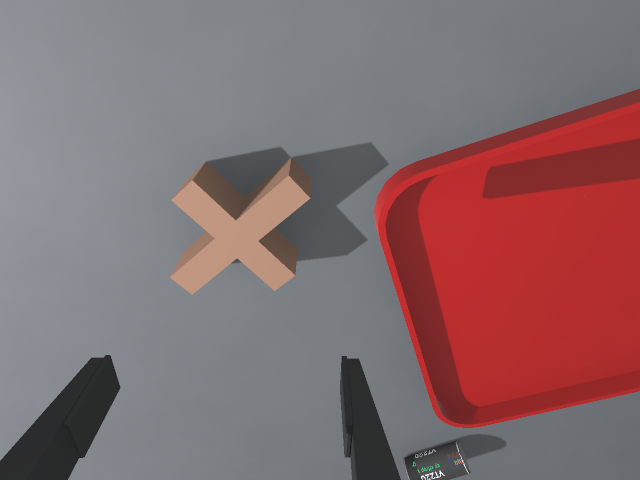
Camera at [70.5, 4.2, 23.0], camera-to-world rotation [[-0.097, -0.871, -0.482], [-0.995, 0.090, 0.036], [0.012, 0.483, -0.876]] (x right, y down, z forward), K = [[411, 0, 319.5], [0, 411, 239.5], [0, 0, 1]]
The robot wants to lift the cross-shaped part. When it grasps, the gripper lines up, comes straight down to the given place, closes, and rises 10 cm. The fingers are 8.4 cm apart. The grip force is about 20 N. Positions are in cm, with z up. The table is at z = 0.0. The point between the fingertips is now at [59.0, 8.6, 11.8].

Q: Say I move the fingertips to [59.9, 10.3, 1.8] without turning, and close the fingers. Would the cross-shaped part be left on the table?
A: No.

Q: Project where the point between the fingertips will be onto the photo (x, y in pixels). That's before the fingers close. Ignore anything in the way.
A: [229, 230]

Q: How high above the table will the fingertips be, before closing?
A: 1.8 cm
